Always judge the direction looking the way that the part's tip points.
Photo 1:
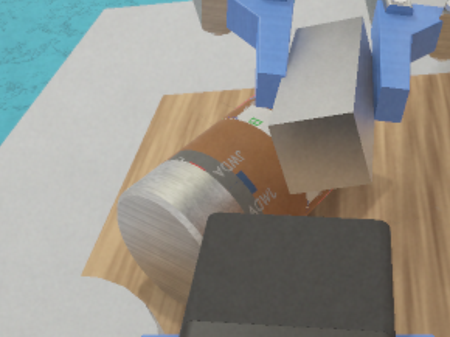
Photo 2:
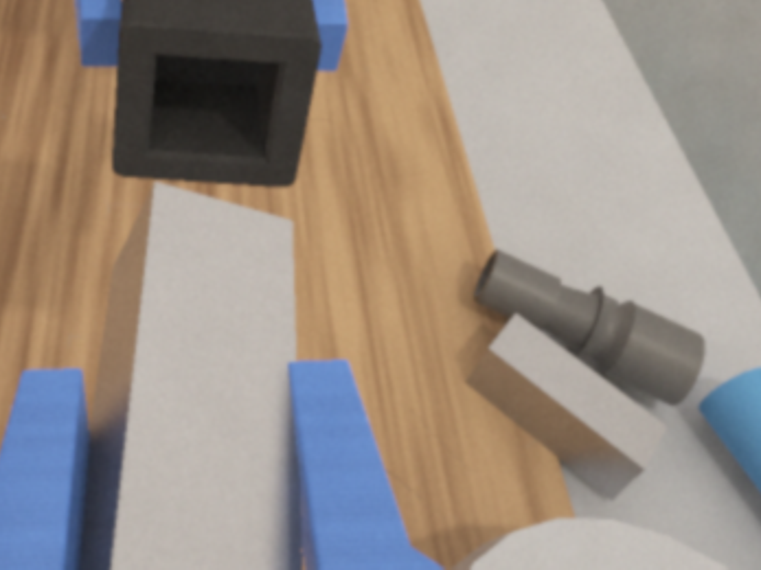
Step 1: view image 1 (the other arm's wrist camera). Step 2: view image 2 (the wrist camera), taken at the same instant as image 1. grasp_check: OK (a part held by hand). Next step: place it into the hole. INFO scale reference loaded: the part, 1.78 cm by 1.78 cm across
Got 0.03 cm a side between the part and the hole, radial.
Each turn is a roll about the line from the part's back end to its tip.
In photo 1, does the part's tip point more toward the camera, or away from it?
Toward

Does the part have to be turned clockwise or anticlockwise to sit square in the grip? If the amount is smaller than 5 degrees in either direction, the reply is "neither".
Anticlockwise

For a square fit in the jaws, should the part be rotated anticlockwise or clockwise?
Anticlockwise
